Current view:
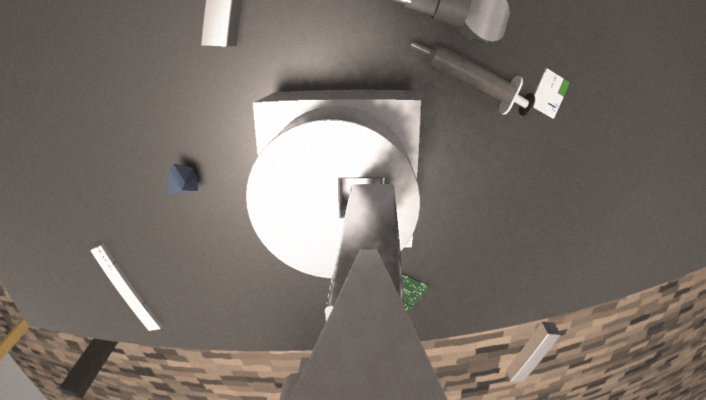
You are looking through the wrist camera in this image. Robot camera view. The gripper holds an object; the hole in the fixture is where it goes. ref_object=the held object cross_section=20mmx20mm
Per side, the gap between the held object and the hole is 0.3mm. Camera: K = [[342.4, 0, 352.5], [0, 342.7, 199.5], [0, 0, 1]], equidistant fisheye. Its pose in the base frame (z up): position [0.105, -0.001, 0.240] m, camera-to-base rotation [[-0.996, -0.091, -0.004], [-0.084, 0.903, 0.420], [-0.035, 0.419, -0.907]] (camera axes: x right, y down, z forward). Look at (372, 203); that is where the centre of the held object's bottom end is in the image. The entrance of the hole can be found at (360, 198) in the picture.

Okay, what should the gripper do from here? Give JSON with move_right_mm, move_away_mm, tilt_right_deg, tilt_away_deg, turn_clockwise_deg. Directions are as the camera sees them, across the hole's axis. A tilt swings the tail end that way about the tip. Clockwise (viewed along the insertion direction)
{"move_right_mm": -5.7, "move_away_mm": 0.1, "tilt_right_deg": 2, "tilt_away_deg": 1, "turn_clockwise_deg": 1}

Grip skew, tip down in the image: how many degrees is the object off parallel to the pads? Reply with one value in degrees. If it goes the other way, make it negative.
1

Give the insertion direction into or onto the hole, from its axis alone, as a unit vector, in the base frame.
[0.00, 0.00, -1.00]

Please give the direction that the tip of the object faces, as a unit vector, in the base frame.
[-0.04, 0.01, -1.00]

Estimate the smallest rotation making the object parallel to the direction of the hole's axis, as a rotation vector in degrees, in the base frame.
[0, -2, 0]

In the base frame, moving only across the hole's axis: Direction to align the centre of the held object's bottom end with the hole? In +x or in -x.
+x

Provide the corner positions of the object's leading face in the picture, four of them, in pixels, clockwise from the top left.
(350, 183), (394, 184), (393, 222), (352, 222)

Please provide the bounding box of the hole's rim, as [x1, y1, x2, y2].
[339, 178, 382, 217]

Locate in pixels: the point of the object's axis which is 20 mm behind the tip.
(371, 223)

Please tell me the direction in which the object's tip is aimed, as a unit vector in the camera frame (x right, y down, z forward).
[0.07, -0.41, 0.91]

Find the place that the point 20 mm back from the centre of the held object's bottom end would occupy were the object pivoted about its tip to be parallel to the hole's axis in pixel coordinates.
(373, 224)

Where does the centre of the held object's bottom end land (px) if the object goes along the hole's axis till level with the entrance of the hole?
(372, 198)
